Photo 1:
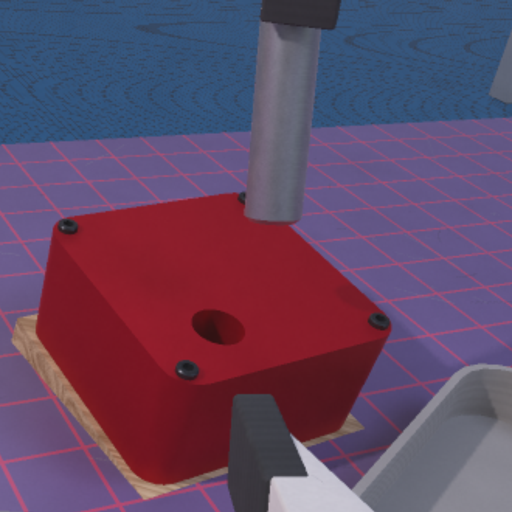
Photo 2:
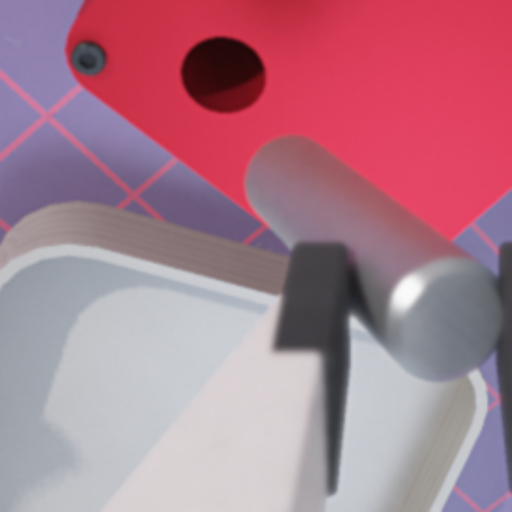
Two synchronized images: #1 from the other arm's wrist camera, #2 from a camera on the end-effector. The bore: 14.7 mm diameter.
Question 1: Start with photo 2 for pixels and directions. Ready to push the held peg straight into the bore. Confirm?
Not yet. Tilt the held peg's back end 16° left and 18° away from the camera, pivoting on its tip. Move the held peg 13 mm left and 2 mm towards the camera. Then guide it straight in.
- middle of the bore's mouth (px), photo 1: (218, 326)
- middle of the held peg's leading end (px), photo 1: (272, 221)
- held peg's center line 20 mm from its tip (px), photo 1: (279, 140)
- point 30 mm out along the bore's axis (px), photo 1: (251, 232)
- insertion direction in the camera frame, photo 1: [-0.17, 0.73, 0.66]
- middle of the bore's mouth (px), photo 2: (223, 75)
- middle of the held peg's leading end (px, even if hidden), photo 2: (288, 178)
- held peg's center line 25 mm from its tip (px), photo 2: (338, 223)
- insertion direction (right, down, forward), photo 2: [-0.05, -0.53, 0.85]
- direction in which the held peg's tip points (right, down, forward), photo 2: [-0.37, -0.27, 0.89]
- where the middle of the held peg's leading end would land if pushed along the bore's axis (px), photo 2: (295, 97)
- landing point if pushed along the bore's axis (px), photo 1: (241, 307)
